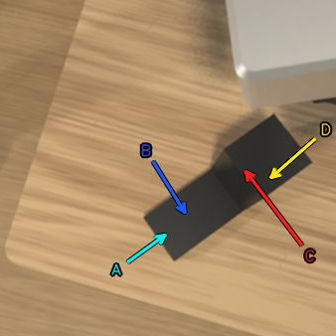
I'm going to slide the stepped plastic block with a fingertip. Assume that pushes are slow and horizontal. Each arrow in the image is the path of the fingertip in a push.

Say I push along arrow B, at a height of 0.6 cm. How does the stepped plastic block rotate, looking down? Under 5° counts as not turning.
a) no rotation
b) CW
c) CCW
c
